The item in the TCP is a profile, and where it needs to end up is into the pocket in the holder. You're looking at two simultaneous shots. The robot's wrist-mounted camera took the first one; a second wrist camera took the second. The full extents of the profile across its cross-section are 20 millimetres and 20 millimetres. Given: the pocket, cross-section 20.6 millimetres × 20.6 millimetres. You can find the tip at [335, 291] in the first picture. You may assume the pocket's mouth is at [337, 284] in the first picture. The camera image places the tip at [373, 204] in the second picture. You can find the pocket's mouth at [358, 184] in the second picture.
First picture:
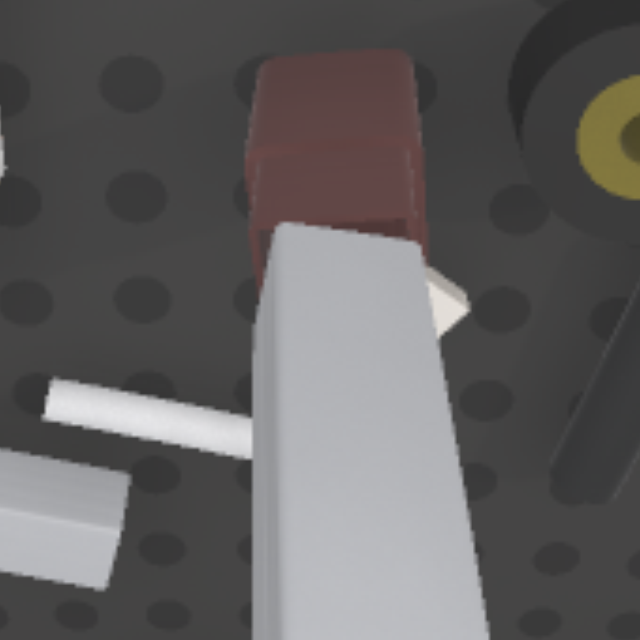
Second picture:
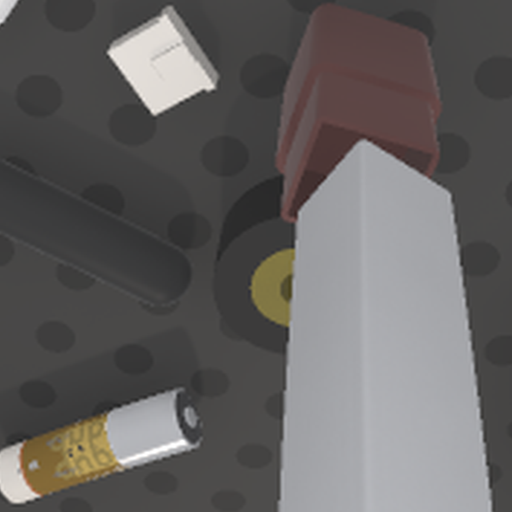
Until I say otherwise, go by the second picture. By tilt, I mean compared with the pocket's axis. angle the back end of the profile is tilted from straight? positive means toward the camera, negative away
-2°

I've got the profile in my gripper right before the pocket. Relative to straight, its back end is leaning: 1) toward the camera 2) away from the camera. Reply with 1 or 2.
2

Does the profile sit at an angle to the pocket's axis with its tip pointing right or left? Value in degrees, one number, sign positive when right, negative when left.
1

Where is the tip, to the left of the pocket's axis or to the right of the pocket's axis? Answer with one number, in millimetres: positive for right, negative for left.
2

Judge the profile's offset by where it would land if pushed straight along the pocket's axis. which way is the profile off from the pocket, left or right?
right

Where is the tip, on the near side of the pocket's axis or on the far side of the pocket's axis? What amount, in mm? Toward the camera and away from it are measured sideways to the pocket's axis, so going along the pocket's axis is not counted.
Far side, 1 mm

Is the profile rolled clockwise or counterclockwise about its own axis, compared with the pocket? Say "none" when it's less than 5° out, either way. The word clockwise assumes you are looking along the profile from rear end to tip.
Clockwise
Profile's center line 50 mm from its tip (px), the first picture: [354, 538]
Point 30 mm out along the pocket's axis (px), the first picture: [337, 411]
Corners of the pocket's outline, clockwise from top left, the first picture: [257, 230], [406, 218], [413, 336], [274, 346]
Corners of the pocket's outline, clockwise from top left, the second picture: [322, 122], [433, 154], [392, 243], [287, 215]
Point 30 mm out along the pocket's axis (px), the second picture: [362, 277]
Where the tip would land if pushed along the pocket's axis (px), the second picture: [372, 188]
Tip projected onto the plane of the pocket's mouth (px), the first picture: [335, 269]
